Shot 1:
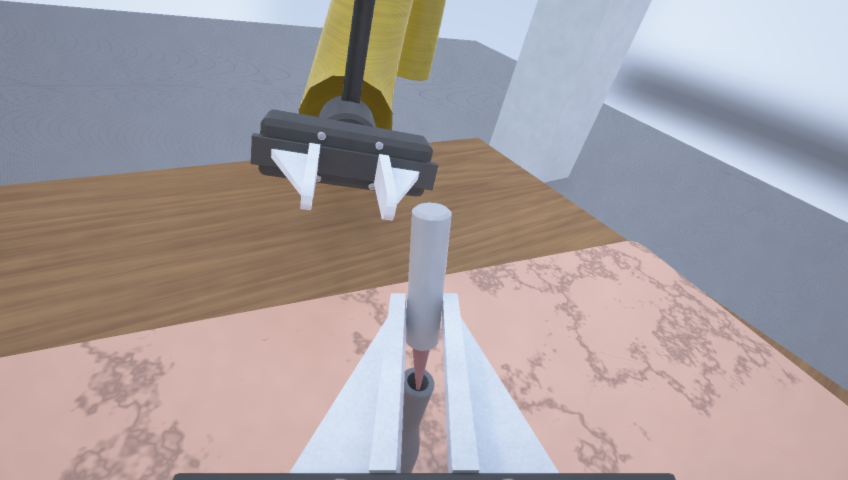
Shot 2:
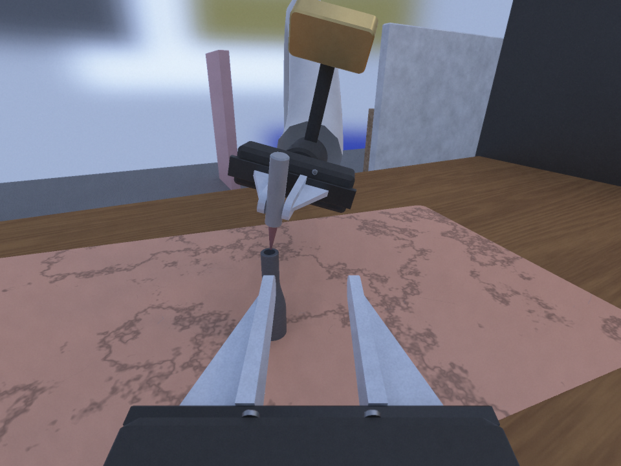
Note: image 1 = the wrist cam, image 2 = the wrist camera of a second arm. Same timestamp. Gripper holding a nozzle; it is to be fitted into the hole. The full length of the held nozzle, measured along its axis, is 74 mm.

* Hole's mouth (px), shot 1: (418, 381)
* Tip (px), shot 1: (418, 388)
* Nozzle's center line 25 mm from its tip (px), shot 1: (422, 336)
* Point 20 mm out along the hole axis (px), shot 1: (429, 348)
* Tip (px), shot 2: (270, 249)
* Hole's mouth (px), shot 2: (269, 252)
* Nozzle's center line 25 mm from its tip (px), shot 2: (273, 221)
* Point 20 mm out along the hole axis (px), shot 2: (268, 227)
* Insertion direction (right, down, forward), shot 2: [-0.02, 0.90, 0.43]
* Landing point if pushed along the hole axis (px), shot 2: (270, 249)
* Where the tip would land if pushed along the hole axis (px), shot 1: (417, 389)

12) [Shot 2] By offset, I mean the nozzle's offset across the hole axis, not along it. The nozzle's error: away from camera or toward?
Away from the camera.

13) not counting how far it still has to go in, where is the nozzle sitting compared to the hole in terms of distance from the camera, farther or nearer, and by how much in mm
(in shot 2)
farther, 3.4 mm

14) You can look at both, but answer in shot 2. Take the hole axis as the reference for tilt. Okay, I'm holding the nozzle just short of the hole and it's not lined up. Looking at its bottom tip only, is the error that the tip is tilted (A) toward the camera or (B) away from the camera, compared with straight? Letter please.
B

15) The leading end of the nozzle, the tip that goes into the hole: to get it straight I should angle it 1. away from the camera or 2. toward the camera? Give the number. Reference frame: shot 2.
2

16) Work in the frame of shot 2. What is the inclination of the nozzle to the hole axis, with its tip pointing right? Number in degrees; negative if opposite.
-6

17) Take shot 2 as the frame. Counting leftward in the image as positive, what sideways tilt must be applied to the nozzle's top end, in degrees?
6°

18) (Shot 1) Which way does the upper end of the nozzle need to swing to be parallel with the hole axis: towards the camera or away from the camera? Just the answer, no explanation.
Towards

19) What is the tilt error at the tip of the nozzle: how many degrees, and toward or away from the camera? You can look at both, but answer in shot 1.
6° toward the camera
